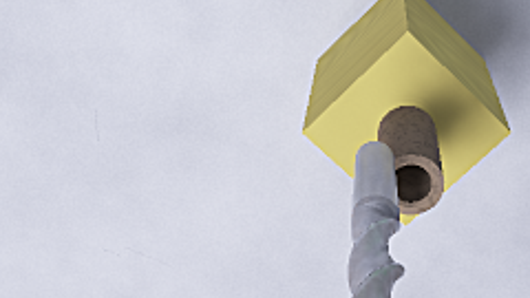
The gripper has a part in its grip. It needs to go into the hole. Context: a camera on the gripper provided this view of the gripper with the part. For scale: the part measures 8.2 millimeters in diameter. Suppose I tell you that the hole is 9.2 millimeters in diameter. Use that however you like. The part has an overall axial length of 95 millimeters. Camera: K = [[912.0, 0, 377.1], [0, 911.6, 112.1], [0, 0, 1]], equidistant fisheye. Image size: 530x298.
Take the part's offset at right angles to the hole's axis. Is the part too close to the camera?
Yes.
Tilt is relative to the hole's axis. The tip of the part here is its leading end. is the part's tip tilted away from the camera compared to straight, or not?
yes
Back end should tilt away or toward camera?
away
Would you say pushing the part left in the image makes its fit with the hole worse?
Yes
